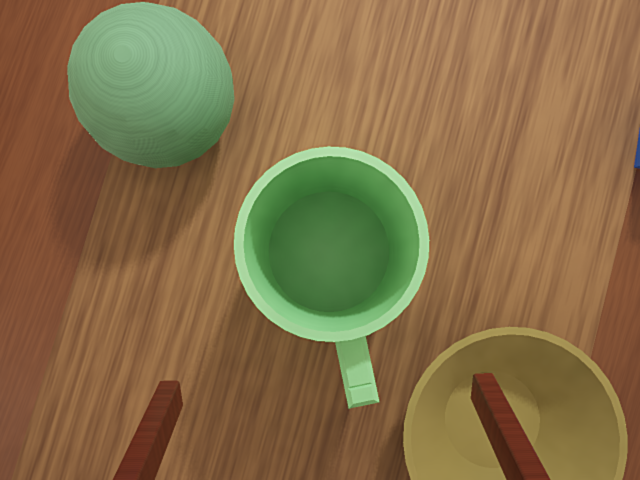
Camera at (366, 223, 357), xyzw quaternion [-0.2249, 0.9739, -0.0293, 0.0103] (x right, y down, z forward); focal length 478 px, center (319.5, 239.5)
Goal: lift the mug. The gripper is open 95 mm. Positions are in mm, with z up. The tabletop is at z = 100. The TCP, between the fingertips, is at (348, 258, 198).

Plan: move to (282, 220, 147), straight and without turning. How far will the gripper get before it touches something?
About 64 mm
